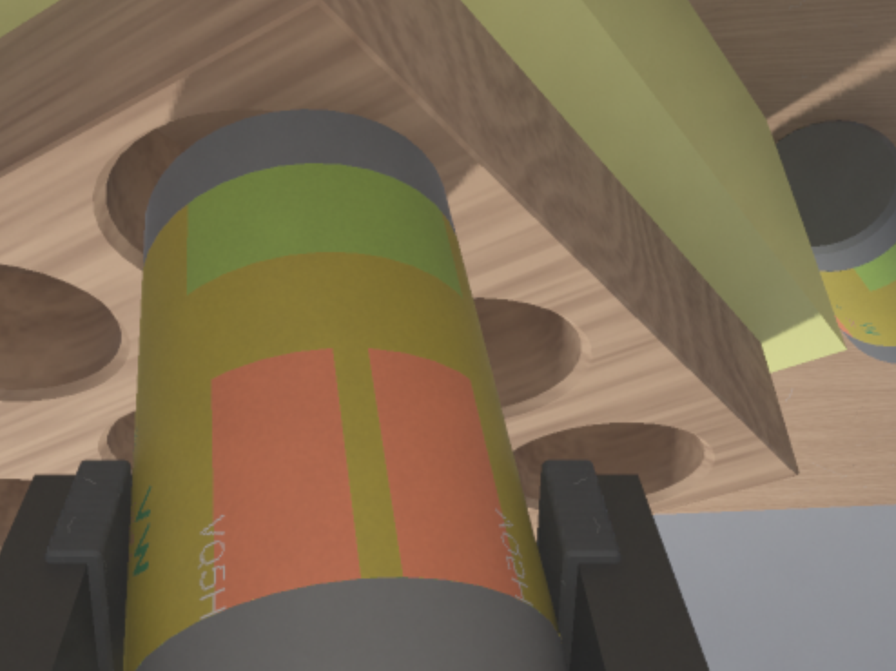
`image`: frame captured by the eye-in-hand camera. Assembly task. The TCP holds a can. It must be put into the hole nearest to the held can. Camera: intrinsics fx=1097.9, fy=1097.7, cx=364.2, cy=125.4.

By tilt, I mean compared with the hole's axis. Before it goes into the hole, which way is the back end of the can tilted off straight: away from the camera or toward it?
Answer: The back end is tilted 10° toward the camera.
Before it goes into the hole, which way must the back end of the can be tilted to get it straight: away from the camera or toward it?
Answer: The back end must be tilted 10° away from the camera.
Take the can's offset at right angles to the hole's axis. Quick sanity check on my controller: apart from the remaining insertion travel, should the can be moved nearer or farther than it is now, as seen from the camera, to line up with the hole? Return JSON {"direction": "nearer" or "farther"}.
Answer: {"direction": "farther"}
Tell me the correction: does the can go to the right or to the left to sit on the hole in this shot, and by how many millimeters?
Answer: To the left, 8 millimeters
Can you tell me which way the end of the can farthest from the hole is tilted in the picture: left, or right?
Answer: Right
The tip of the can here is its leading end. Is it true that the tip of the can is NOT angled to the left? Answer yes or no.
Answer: no
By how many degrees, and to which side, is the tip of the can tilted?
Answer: 5° to the left
